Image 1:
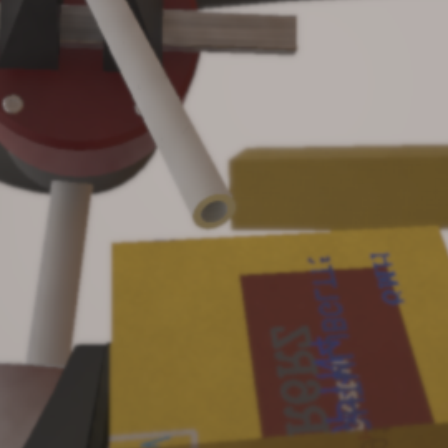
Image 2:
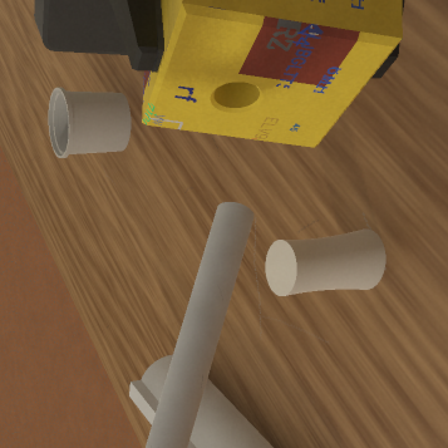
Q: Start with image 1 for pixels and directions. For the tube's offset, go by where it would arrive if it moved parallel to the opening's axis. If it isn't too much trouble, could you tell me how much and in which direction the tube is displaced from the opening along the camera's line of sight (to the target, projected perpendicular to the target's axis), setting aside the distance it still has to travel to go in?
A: 6.5 mm away from the camera

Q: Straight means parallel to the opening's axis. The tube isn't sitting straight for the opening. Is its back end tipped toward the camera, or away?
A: Toward

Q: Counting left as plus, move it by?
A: -2.4 mm

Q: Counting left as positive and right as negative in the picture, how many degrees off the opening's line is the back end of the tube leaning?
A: 14.4°

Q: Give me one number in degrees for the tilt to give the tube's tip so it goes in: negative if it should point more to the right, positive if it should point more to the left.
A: +14.4°

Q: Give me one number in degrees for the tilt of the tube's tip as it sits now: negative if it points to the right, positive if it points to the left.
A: -14.4°
